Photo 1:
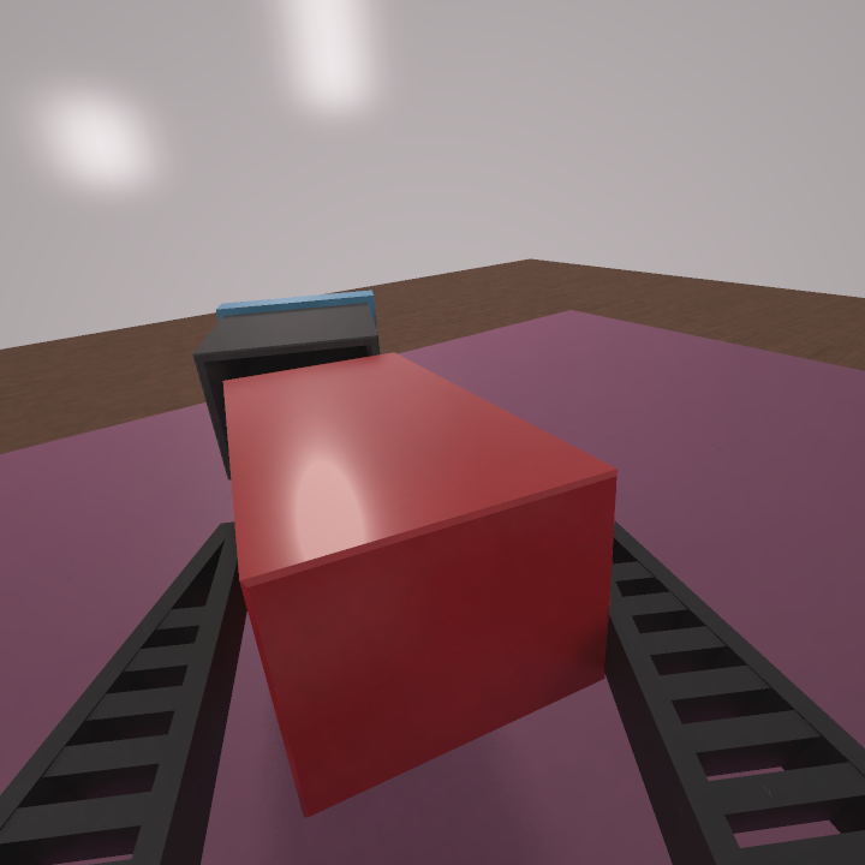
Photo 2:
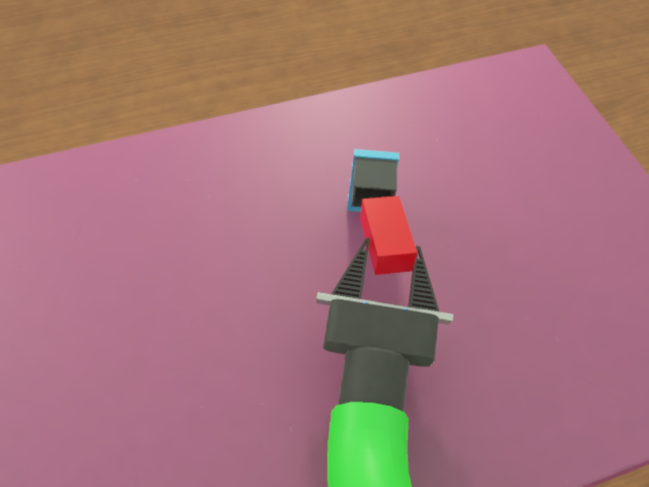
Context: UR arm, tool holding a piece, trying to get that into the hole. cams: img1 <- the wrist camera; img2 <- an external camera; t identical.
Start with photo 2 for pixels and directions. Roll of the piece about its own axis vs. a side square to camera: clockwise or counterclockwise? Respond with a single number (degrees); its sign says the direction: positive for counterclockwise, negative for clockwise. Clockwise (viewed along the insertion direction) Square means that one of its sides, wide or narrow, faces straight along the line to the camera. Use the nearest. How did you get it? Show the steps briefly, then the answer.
Across its leading end, its midline runs from (361, 208) to (396, 205)
Square to the camera, that would run from (361, 212) to (396, 202)
So it's rolled about 17° clockwise
=> -17
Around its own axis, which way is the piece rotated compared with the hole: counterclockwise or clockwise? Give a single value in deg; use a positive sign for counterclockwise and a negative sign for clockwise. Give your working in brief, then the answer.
Across its leading end, its midline runs from (361, 208) to (396, 205)
Matched to the hole, that would run from (361, 208) to (396, 205)
So it's rolled about 0°
=> 0
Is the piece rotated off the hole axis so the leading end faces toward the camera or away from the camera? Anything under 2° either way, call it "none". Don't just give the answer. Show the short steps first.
Leading end at (379, 207)
50 mm back along its center line: (391, 248)
If it were straight, that would be at (378, 251)
The difference has a component of 2.5 px toward the camera
At about 0.64 px/mm, that's 2.5 / 0.64 = 3.9 mm
Its back end leans asin(3.9 / 50) = 4° that way, so its leading end points away from the camera
=> away
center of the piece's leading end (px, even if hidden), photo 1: (323, 426)
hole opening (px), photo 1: (300, 411)
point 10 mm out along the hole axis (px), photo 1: (297, 430)
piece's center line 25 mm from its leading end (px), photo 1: (352, 470)
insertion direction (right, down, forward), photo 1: [-0.18, -0.44, 0.88]
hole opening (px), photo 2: (373, 198)
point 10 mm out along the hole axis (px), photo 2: (373, 206)
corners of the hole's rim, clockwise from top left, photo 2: (356, 187), (394, 190), (390, 208), (353, 205)
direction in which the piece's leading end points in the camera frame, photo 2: [-0.16, -0.76, 0.63]
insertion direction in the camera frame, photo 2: [0.06, -0.82, 0.57]
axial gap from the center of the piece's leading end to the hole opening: 9.9 mm
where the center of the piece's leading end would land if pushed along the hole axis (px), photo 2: (379, 198)
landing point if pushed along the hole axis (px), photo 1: (324, 408)
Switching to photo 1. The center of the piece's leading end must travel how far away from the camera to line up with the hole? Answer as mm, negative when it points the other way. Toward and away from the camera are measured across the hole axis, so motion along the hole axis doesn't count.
1.3
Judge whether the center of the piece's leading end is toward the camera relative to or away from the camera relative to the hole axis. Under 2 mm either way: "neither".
neither
